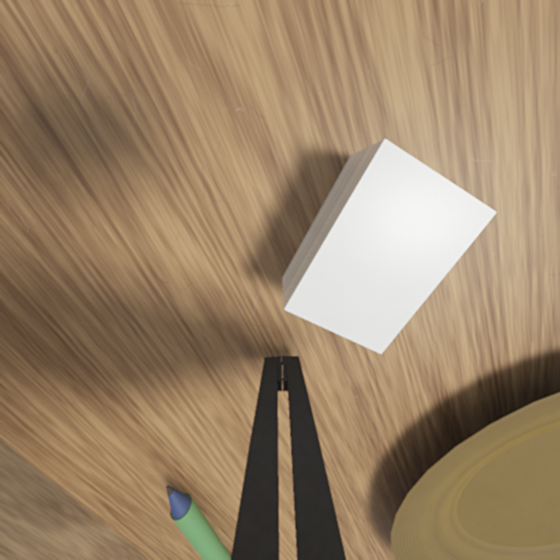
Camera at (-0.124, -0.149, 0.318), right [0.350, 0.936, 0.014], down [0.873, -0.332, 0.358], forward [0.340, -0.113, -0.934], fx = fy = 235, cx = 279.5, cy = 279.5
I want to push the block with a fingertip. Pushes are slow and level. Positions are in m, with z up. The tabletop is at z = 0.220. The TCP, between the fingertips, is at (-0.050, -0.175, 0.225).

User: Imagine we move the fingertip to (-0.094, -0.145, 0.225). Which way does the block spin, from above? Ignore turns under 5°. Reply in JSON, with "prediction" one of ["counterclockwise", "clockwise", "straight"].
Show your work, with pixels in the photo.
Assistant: The push goes from (281, 361) to (312, 260).
In the photo, it goes mostly up.
The center of mass is at (365, 252). Projected to the push's height, it's at (356, 246).
The push's line passes left of the center of mass.
Pushing up, left of the center of mass, turns it clockwise.
Answer: {"prediction": "clockwise"}
